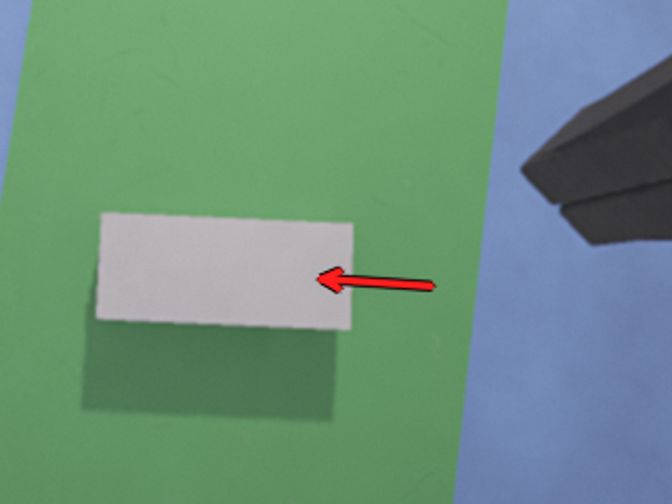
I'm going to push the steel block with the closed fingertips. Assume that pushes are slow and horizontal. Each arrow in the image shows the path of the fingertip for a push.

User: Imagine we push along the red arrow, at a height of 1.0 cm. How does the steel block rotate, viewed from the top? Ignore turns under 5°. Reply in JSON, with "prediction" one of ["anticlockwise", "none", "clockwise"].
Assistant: {"prediction": "none"}
